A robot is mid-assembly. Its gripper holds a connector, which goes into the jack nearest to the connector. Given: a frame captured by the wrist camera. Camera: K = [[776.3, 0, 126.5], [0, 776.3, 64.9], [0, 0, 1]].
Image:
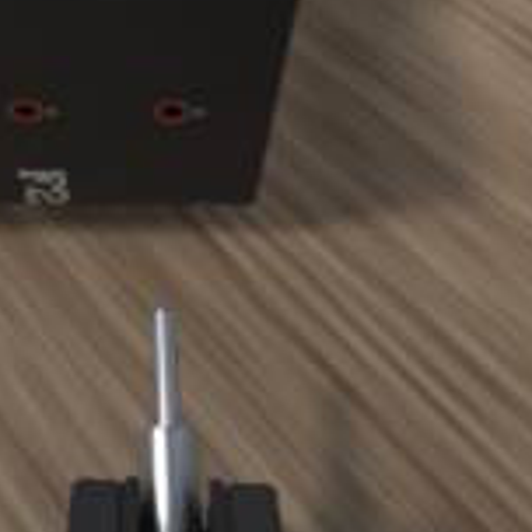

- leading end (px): (163,309)
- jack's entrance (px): (172,111)
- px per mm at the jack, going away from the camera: 2.9
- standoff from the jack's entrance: 39.1 mm
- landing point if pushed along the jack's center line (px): (163,105)
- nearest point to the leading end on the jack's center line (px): (174,314)
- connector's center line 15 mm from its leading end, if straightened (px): (163,410)
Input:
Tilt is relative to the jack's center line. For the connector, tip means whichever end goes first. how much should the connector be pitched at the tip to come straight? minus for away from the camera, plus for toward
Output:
-4°
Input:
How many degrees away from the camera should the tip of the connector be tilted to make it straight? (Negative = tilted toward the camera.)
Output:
4°
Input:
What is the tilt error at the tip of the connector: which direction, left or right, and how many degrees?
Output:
Left, 2°
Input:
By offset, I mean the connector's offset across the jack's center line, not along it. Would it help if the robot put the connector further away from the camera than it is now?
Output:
Yes
